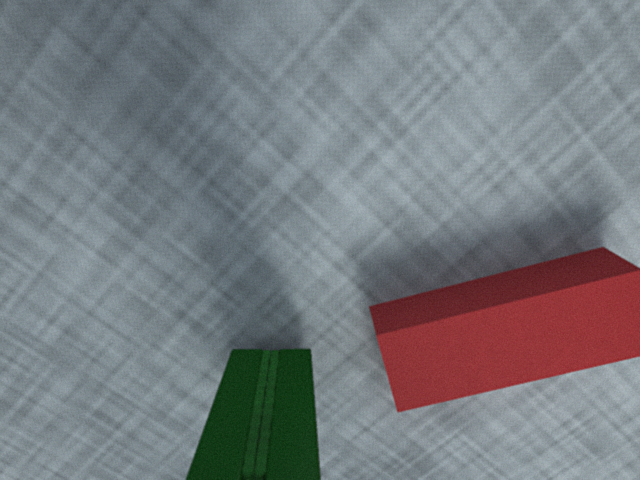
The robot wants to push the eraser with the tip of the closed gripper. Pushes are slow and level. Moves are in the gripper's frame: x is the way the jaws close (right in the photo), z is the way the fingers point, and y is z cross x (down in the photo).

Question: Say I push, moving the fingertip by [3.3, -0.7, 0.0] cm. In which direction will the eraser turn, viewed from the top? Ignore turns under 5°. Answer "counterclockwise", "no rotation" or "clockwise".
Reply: no rotation
